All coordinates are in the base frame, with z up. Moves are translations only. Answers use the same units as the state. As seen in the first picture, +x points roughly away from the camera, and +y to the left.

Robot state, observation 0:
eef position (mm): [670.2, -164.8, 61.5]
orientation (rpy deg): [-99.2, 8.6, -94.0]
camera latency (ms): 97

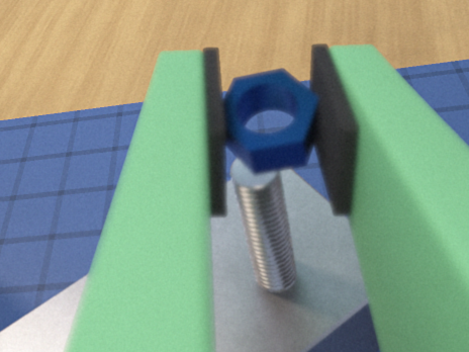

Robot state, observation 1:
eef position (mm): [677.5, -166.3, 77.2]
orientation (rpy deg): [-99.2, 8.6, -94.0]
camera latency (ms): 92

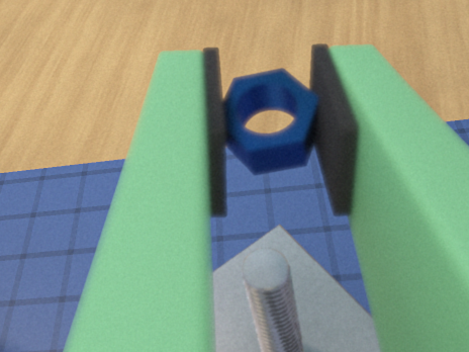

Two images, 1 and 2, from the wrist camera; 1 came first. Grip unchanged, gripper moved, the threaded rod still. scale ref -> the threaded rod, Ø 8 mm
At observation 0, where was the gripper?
[670.2, -164.8, 61.5]
